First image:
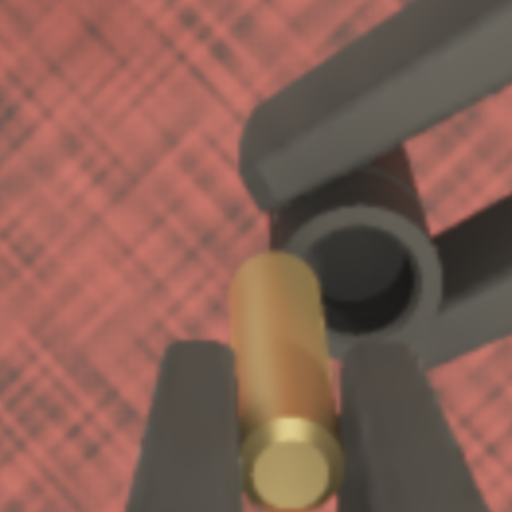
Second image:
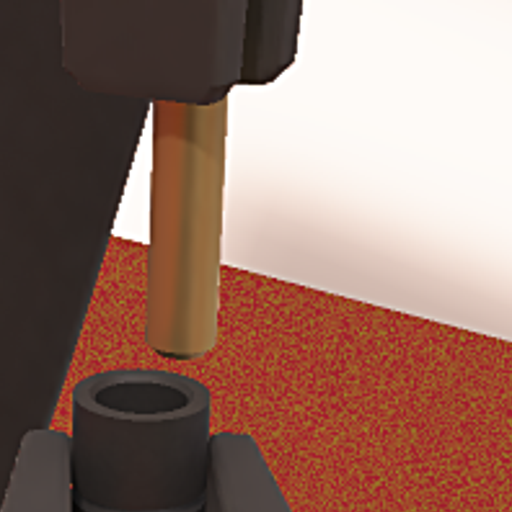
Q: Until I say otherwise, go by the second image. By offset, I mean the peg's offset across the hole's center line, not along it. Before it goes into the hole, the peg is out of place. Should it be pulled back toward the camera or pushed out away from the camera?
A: Pulled back

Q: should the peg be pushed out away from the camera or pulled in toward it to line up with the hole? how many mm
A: pulled in toward the camera, 5 mm

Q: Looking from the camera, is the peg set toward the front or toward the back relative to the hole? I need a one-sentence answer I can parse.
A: It is set toward the back.

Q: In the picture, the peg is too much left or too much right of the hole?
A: Too much right

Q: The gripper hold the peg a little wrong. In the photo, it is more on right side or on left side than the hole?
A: Right side

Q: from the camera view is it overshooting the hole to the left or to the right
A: to the right
